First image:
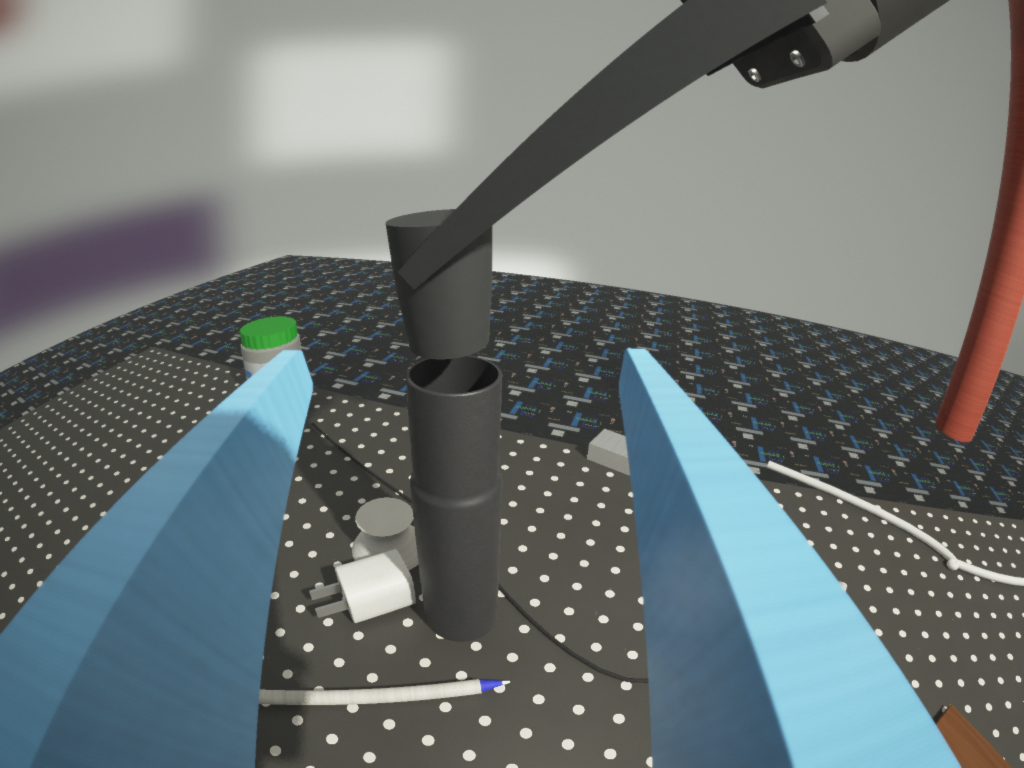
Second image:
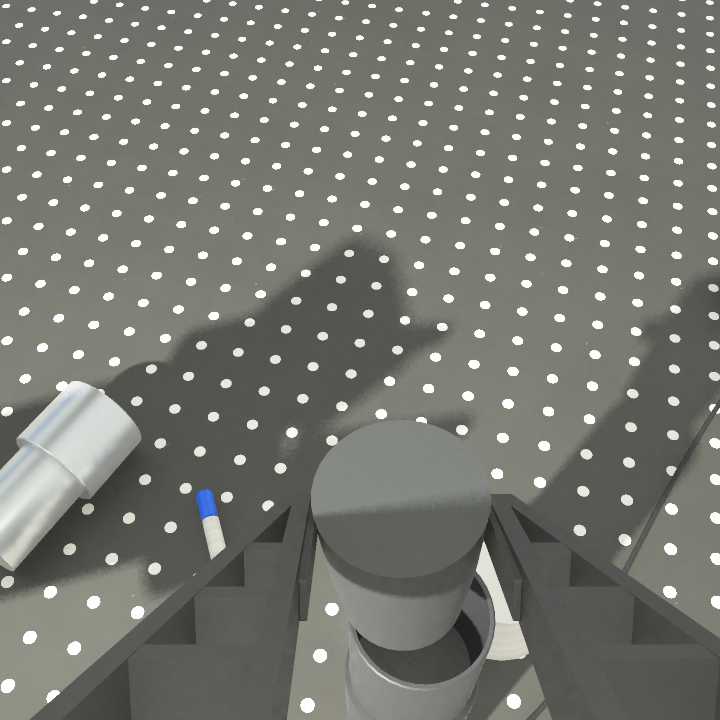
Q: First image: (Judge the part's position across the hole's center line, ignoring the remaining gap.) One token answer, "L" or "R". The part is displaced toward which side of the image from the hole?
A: L
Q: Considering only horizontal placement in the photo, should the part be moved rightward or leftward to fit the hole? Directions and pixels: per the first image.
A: It should be moved rightward.
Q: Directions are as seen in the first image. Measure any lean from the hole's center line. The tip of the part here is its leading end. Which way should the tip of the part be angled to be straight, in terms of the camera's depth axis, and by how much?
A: Toward the camera, 1.8°
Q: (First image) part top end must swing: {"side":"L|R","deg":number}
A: {"side":"R","deg":4.3}
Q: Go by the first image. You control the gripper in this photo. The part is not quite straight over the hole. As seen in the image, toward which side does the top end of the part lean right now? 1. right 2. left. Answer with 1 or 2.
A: 2
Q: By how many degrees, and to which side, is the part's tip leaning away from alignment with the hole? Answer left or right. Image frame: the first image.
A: 4.3 degrees, right
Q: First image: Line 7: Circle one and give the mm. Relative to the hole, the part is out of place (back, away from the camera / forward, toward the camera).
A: Forward, toward the camera, 4.9 mm
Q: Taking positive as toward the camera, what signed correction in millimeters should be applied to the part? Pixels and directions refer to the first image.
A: -4.9 mm
